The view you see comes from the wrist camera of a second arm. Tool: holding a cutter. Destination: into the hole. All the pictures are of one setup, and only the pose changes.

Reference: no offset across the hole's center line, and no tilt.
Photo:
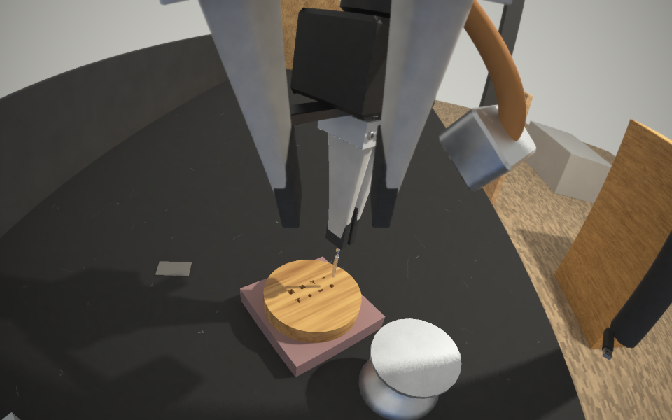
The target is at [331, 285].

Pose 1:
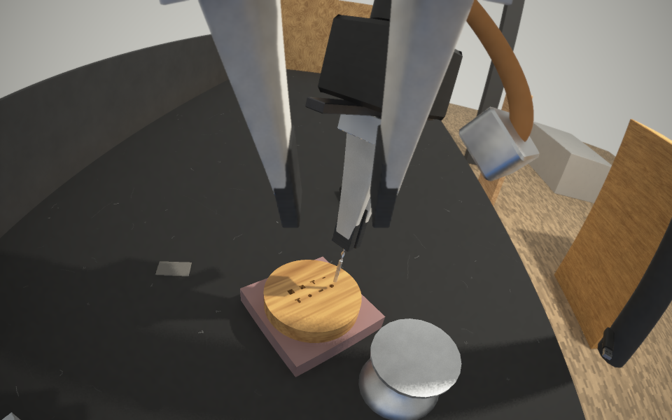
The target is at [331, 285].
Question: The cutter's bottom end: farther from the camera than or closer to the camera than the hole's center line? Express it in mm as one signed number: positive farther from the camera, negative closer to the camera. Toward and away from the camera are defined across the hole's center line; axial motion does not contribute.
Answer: -1.7

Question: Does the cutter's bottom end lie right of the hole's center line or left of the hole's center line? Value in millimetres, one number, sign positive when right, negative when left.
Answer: 2.2
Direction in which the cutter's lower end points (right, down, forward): [-0.22, 0.87, 0.43]
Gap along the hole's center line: 7.5 mm

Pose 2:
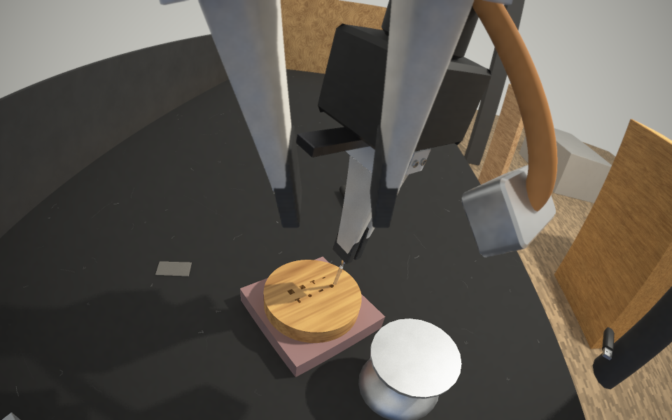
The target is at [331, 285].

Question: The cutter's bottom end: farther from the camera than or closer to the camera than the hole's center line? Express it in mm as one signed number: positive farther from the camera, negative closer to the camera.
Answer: 0.6

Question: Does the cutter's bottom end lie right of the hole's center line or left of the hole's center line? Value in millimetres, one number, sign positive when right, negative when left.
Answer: 2.6
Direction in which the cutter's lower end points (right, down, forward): [-0.23, 0.75, 0.62]
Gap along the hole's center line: 2.9 mm

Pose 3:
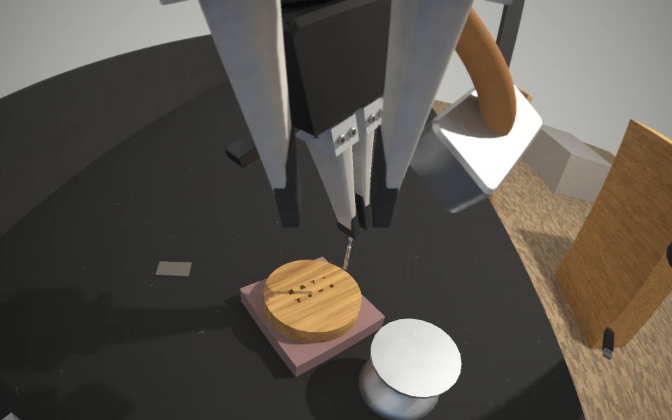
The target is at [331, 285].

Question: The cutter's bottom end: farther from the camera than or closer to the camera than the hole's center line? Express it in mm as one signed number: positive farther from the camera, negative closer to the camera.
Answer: -4.1

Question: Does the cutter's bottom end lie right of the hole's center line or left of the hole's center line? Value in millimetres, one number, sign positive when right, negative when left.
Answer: 8.3
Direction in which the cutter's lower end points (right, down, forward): [-0.12, 0.85, 0.51]
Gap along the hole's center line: 26.9 mm

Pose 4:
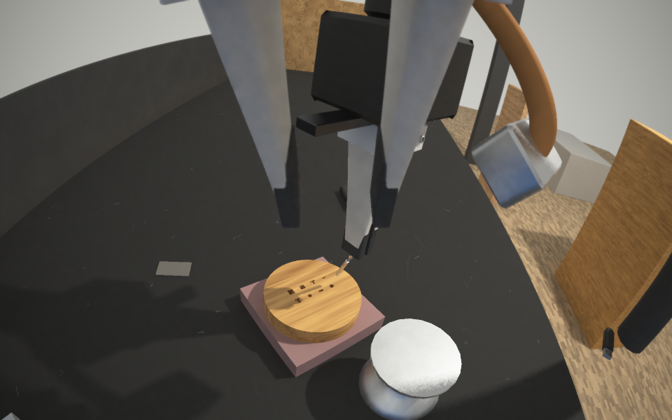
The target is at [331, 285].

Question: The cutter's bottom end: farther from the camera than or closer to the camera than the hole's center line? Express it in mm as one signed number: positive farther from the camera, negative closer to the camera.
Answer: 1.0

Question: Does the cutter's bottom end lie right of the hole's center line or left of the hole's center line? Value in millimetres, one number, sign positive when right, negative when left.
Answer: 2.7
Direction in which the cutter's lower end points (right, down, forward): [-0.37, 0.61, 0.70]
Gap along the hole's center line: 13.5 mm
